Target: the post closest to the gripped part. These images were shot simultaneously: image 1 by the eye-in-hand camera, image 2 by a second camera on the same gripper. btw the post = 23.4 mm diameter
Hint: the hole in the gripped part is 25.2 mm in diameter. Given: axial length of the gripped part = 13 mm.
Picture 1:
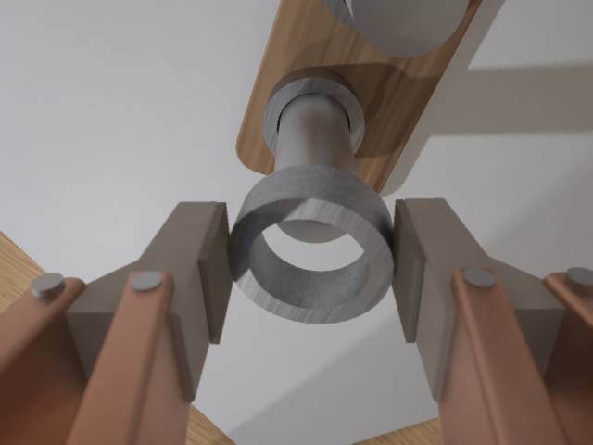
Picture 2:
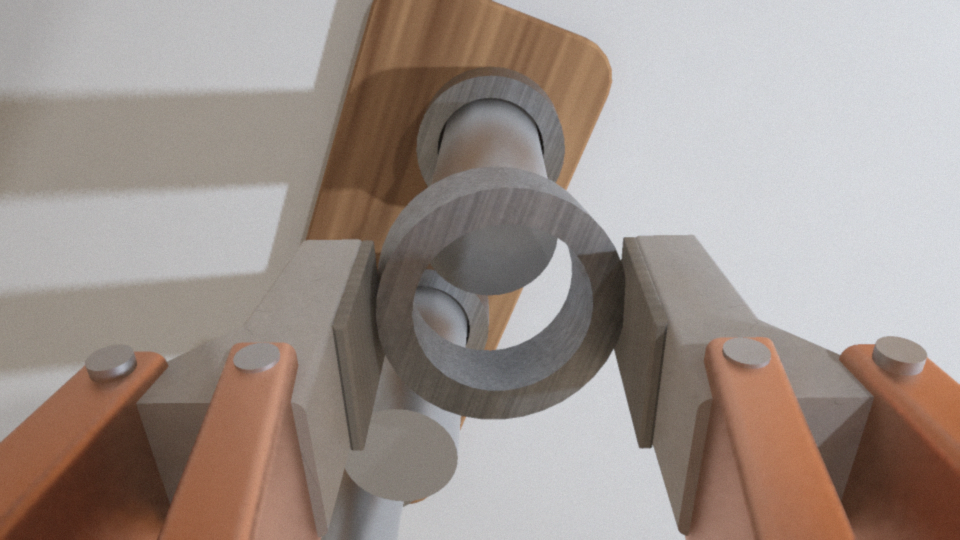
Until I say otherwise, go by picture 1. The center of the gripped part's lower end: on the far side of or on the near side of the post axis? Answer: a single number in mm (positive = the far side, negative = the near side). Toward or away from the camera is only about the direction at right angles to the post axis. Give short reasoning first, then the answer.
Picture 1: leading end at (315, 230), post at (316, 206)
Picture 2: leading end at (491, 277), post at (489, 234)
Let g be the gap along the axis, d the offset away from picture 1's camera, and s the offset to the right in picture 1
s ≈ -0.4 mm
In picture 1 it looks 5.6 mm out along the axis: 0.52 g + 0.85 d = 5.6
In picture 2 it looks 6.6 mm out along the axis: 0.38 g - 0.92 d + 0.05 s = 6.6
Solving: g = 13.5 mm, d = -1.6 mm
Final answer: -1.6
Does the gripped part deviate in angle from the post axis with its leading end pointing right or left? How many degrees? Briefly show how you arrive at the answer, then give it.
Leading end at (315, 230)
10 mm back along its center line: (309, 259)
If it were straight, that would be at (315, 257)
The difference has a component of 6.5 px left
At about 4.72 px/mm, that's 6.5 / 4.72 = 1.4 mm
Its back end leans asin(1.4 / 10) = 8° that way, so its leading end points right
Final answer: right, 8°
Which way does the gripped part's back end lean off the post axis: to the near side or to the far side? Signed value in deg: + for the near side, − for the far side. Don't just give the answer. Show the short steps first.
If it were straight, the gripped part would be seen about 34° from end-on
It's seen about 39° from end-on
Its back end leans 39 - 34 = 5° to the far side, so its leading end points to the near side
Final answer: -5
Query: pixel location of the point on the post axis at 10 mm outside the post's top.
(316, 228)
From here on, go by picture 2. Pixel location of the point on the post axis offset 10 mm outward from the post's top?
(489, 259)
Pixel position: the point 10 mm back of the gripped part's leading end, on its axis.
(501, 303)
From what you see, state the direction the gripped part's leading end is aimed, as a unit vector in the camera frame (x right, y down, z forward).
[-0.12, -0.36, 0.93]
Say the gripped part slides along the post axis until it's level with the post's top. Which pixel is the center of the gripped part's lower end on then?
(492, 243)
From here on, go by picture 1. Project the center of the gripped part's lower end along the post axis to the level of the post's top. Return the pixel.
(314, 200)
